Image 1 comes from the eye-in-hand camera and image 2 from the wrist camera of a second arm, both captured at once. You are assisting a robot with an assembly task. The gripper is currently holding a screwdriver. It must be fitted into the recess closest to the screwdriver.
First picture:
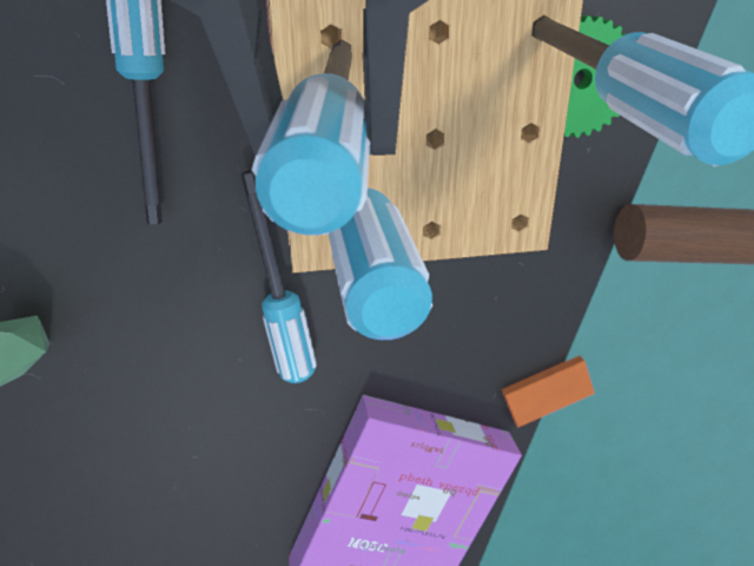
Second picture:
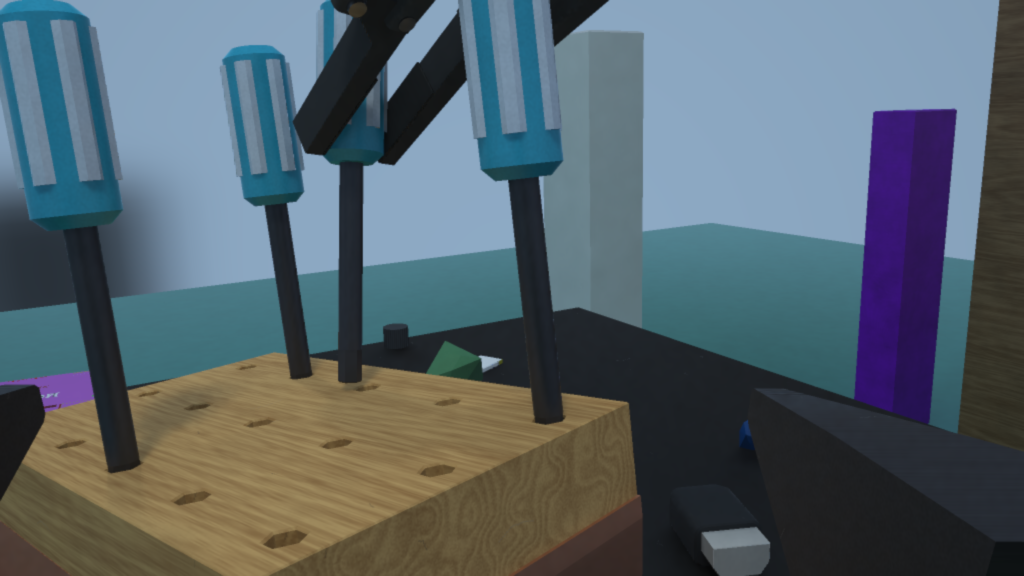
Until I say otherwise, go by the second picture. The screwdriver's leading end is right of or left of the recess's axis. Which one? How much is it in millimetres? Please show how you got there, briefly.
Leading end at (349, 382), recess at (366, 387)
Gap along the axis ≈ 2.2 mm
Pushed straight in, it lands at (350, 388)
Its miss has a component of 16.1 px left
Scale that way ≈ 3.36 px/mm
Offset = 16.1 / 3.36 = 4.8 mm
So: Left, 4.8 mm
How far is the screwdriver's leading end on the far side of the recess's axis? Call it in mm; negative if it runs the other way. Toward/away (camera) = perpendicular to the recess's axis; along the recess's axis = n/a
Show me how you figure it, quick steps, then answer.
The second picture: leading end at (349, 382), recess at (366, 387)
The first picture: leading end at (342, 50), recess at (331, 37)
Let g be the gap along the axis, d the offset away from the second picture's camera, and s the offset to the right in the second picture
s ≈ -4.8 mm
In the second picture it looks 2.4 mm out along the axis: 0.97 g + 0.24 d = 2.4
In the first picture it looks 1.0 mm across the axis (right is positive): -0.88 d - 0.48 s = 1.0
Solving: g = 2.1 mm, d = 1.5 mm
So: 1.5
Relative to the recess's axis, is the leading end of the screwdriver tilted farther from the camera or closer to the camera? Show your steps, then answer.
If it were straight, the screwdriver would be seen about 77° from end-on
It's seen about 83° from end-on
Its rear end leans 83 - 77 = 6° farther from the camera, so its leading end points closer to the camera
So: Closer
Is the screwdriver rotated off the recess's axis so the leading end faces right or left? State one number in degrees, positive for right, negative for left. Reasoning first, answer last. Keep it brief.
Leading end at (349, 382)
50 mm back along its center line: (351, 217)
If it were straight, that would be at (326, 218)
The difference has a component of 24.4 px right
At about 3.41 px/mm, that's 24.4 / 3.41 = 7.2 mm
Its rear end leans asin(7.2 / 50) = 8° that way, so its leading end points left
So: -8
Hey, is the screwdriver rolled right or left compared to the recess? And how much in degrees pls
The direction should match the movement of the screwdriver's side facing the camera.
0°
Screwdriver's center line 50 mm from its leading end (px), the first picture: (332, 92)
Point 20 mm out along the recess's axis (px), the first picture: (338, 50)
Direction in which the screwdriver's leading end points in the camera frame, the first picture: [0.01, -0.52, 0.85]
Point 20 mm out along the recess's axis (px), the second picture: (358, 323)
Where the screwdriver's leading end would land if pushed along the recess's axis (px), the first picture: (341, 49)
